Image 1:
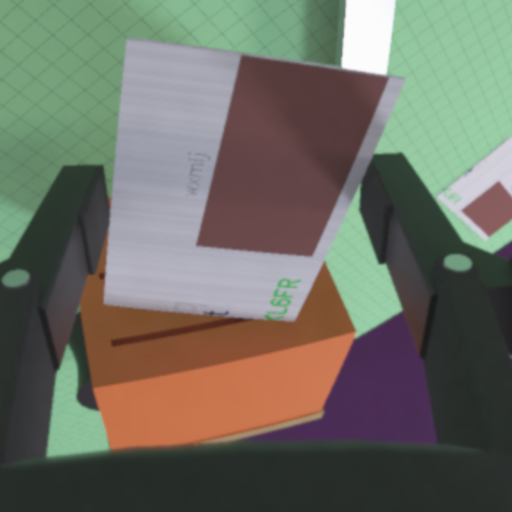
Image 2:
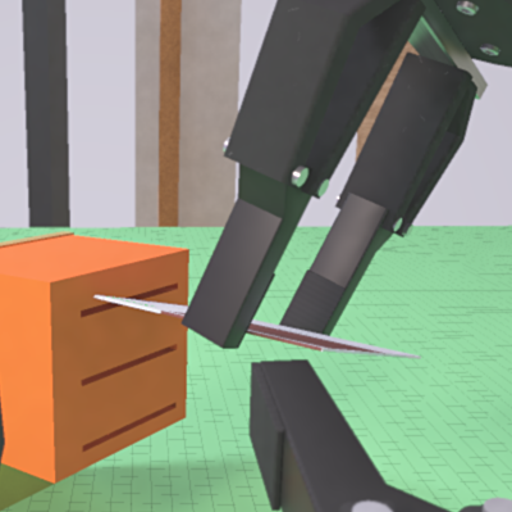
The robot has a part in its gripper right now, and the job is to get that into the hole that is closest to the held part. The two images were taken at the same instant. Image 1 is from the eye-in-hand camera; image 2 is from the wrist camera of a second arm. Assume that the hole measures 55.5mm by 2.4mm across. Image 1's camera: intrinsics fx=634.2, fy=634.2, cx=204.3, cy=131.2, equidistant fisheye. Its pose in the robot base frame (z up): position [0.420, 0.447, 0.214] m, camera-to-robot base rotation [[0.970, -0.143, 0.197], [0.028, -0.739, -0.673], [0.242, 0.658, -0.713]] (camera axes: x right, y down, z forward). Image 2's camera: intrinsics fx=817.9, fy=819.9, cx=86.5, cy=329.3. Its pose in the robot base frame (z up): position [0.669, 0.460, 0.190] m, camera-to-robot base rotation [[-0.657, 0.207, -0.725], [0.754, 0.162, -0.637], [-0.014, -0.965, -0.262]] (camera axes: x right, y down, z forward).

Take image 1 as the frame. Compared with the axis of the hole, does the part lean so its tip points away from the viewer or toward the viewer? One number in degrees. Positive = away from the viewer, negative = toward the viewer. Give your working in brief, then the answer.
If it were straight, the part would be seen about 31° from end-on
It's seen about 34° from end-on
Its tail end leans 34 - 31 = 3° away from the viewer, so its tip points toward the viewer
=> -3
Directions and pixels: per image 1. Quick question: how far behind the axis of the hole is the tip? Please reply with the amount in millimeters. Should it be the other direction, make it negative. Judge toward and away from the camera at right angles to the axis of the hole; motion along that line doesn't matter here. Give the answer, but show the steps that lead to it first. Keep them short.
Image 1: tip at [200, 313], hole at [206, 325]
Image 2: tip at [150, 302], hole at [132, 299]
Let g be the gap along the axis, d the offset away from image 1's camera, and s the offset to the right in image 1
s ≈ -1.9 mm
In image 1 it looks 3.4 mm out along the axis: 0.5 g + 0.86 d + 0.01 s = 3.4
In image 2 it looks 6.3 mm out along the axis: 0.8 g - 0.6 s = 6.3
Solving: g = 6.4 mm, d = 0.2 mm
=> +0.2
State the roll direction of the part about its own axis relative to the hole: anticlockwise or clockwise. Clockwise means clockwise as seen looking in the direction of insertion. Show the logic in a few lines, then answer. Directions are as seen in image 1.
Across its tip, its midline runs from [108, 303] to [289, 320]
Matched to the hole, that would run from [109, 323] to [284, 301]
So it's rolled about 14° clockwise
=> clockwise
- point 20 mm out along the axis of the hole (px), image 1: [209, 287]
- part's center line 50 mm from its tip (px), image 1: [235, 191]
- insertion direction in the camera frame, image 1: [-0.03, 0.74, 0.67]
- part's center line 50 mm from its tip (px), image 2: [267, 329]
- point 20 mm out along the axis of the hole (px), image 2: [179, 307]
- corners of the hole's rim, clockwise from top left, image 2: [80, 310], [178, 282], [177, 288], [80, 317]
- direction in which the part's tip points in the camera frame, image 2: [-0.66, -0.19, 0.73]
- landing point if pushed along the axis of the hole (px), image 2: [135, 300]
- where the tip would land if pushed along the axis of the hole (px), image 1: [199, 324]
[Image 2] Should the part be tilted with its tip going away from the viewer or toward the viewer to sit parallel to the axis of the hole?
toward
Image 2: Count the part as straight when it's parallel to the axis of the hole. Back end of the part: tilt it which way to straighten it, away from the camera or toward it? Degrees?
Away from the camera, 8°
